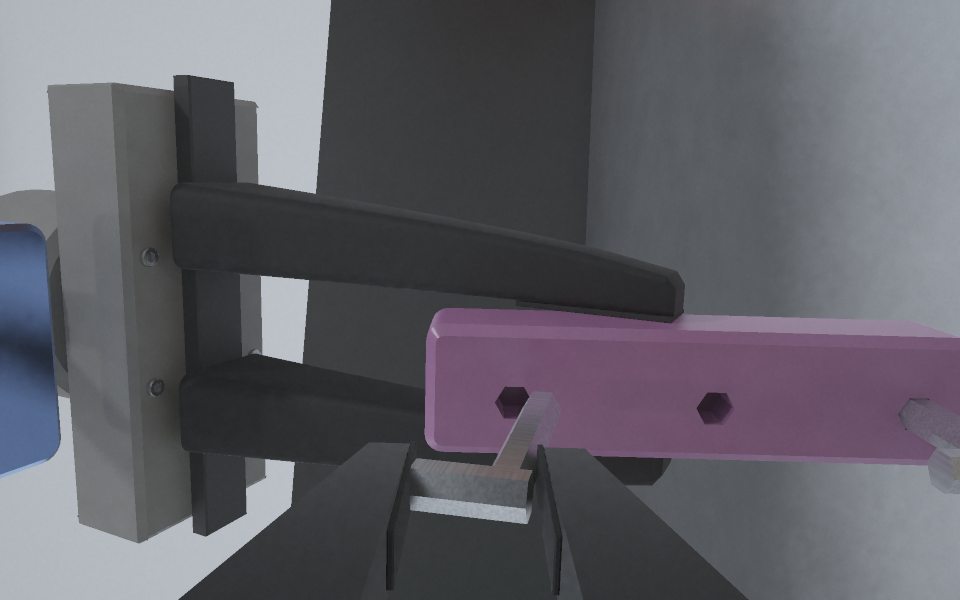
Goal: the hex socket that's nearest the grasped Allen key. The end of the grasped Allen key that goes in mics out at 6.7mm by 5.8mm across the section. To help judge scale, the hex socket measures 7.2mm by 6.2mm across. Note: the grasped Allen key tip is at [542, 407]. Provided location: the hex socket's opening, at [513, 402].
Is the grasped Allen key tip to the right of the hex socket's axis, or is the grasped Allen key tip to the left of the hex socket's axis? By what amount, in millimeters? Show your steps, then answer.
Tip at [542, 407], hex socket at [513, 402]
Gap along the axis ≈ 9.4 mm
Pushed straight in, it lands at [538, 391]
Its miss has a component of 26.5 px to the right
Scale that way ≈ 5.36 px/mm
Offset = 26.5 / 5.36 = 4.9 mm
Answer: 4.9 mm right
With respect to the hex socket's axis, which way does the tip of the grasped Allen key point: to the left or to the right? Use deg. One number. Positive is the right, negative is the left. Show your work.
Tip at [542, 407]
30 mm back along its center line: [511, 478]
If it were straight, that would be at [560, 478]
The difference has a component of 48.2 px to the left
At about 7.47 px/mm, that's 48.2 / 7.47 = 6.5 mm
Its rear end leans asin(6.5 / 30) = 13° that way, so its tip points to the right
Answer: 13
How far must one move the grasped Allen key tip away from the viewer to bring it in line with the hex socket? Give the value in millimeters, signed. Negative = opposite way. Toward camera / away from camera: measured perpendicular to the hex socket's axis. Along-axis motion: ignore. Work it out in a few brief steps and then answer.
Tip at [542, 407], hex socket at [513, 402]
Gap along the axis ≈ 9.4 mm
Pushed straight in, it lands at [538, 391]
Its miss has a component of 7.2 px toward the viewer
Scale that way ≈ 5.15 px/mm
Offset = 7.2 / 5.15 = 1.4 mm
Answer: 1.4
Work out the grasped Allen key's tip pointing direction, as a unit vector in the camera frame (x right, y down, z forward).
[0.22, -0.18, 0.96]
